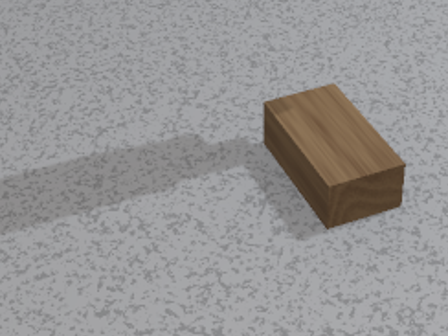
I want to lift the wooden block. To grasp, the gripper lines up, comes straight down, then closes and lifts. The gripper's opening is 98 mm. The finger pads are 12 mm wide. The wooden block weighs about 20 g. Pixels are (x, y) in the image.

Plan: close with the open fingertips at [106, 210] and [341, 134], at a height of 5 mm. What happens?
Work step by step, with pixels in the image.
Way in: a finger hits the wooden block at [336, 94].
Answer: A finger hits the wooden block on the way in.
